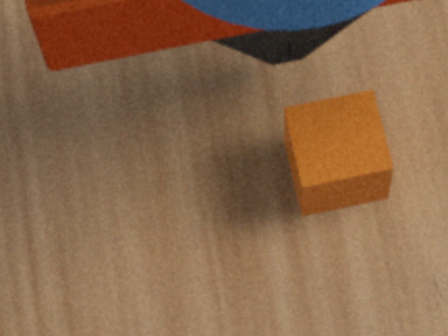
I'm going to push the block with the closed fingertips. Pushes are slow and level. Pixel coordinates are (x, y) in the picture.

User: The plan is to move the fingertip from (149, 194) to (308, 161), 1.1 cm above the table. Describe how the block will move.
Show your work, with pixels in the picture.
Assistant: In the picture, it goes mostly right.
The center of mass is at (337, 153).
The push's line passes through the center of mass.
Pushing right, through the center of mass, slides it with almost no turn.
Answer: It slides along with almost no turn.
